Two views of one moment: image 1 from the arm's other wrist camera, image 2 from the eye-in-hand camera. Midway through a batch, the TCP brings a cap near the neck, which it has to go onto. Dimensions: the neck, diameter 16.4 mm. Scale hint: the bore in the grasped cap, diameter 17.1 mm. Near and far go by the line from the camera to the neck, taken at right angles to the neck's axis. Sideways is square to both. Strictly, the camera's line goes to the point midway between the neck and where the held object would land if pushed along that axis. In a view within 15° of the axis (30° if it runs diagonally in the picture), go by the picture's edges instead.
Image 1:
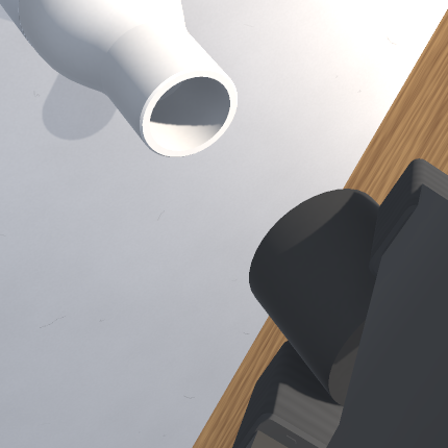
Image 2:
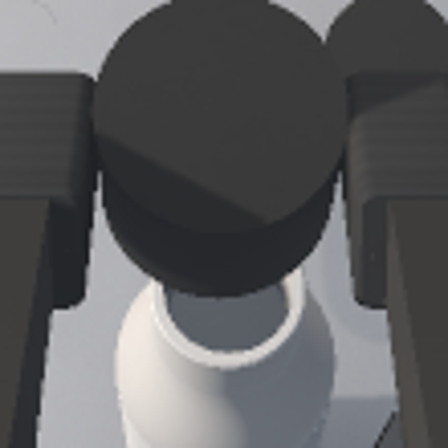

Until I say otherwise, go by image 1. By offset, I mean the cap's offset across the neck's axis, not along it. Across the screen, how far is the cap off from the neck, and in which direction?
1 mm to the right
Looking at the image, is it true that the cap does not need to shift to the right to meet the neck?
Yes
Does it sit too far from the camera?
No.
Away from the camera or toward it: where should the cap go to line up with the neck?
Away from it
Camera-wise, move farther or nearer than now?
Farther
